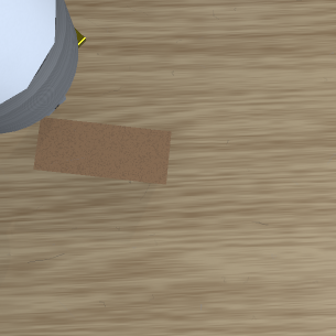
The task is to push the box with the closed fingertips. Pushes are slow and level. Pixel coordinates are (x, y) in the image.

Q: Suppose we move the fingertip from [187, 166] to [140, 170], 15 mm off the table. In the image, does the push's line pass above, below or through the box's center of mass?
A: Below it

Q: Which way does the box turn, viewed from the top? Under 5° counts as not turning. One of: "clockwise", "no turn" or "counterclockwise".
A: clockwise
